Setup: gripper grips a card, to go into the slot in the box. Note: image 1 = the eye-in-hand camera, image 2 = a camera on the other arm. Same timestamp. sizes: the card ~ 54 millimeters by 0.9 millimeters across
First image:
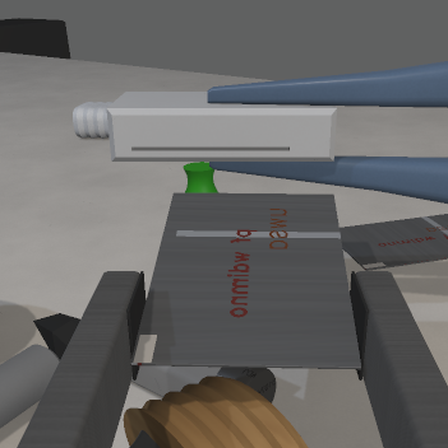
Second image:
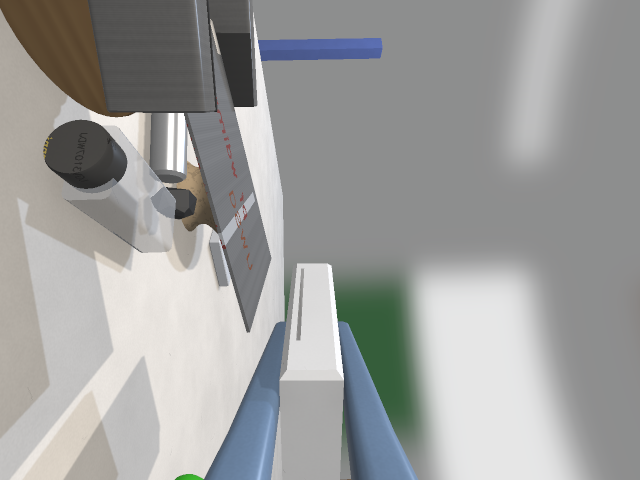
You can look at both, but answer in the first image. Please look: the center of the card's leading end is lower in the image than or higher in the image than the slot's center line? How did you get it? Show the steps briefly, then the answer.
Tip at (253, 194), slot at (210, 149)
Gap along the axis ≈ 11.8 mm
Pushed straight in, it lands at (253, 184)
Its miss has a component of 35.8 px down in the image
Scale that way ≈ 2.85 px/mm
Offset = 35.8 / 2.85 = 12.6 mm
So: lower

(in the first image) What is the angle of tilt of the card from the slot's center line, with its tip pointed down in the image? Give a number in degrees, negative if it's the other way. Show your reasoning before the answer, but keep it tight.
Tip at (253, 194)
50 mm back along its center line: (249, 278)
If it were straight, that would be at (254, 246)
The difference has a component of 33.6 px down in the image
At about 3.4 px/mm, that's 33.6 / 3.4 = 9.9 mm
Its tail end leans asin(9.9 / 50) = 11° that way, so its tip points up in the image
So: -11

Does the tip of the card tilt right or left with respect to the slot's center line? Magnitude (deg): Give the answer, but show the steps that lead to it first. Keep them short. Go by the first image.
Tip at (253, 194)
50 mm back along its center line: (249, 278)
If it were straight, that would be at (254, 246)
The difference has a component of 5.3 px left
At about 3.66 px/mm, that's 5.3 / 3.66 = 1.4 mm
Its tail end leans asin(1.4 / 50) = 2° that way, so its tip points right
So: 2° right
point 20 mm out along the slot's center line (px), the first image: (207, 162)
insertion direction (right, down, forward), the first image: [0.00, -0.46, 0.89]
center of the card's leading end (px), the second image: (261, 288)
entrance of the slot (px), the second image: (300, 298)
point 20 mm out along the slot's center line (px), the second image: (300, 249)
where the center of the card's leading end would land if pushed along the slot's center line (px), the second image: (263, 319)
